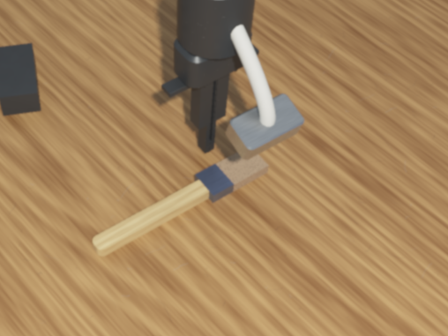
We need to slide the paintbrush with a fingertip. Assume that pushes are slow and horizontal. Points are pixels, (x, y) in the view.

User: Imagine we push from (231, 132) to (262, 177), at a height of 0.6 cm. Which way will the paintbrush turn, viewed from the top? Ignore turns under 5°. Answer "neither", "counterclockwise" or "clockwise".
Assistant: clockwise
